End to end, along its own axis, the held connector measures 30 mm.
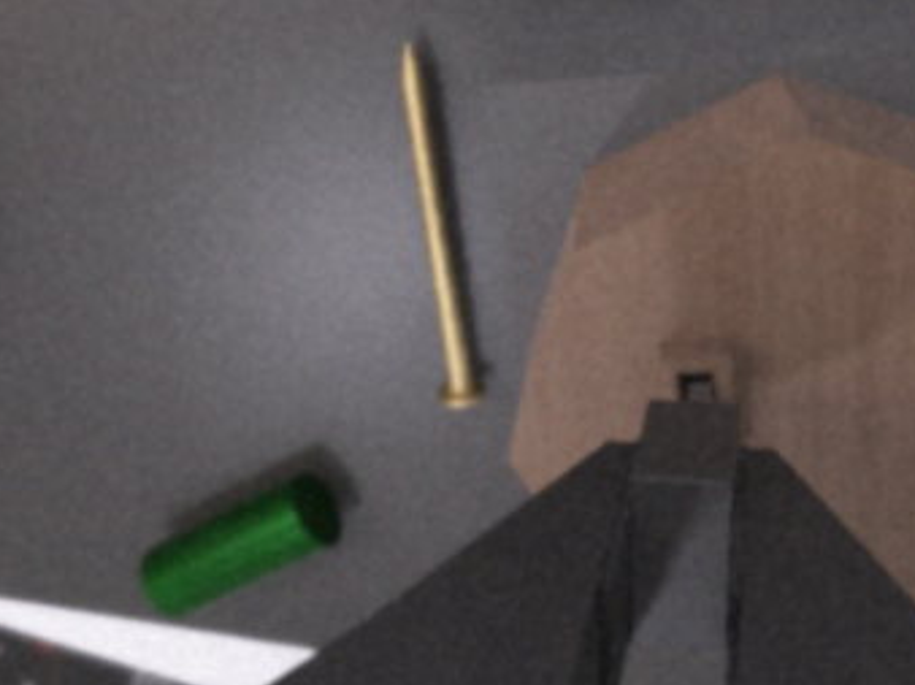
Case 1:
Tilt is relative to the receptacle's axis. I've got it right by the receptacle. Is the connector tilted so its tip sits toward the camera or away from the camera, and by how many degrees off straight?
Tip away from the camera, 7°
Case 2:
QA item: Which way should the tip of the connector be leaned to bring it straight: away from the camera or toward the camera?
The tip should be leaned 7° toward the camera.
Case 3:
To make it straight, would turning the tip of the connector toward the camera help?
Yes
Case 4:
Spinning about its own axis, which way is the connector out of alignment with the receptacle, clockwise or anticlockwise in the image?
It's out clockwise.
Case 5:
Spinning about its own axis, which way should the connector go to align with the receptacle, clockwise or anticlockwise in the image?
It should go anticlockwise.
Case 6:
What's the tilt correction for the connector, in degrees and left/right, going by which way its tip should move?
6° left
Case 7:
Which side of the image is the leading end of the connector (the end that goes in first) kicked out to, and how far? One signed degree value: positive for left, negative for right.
-6°
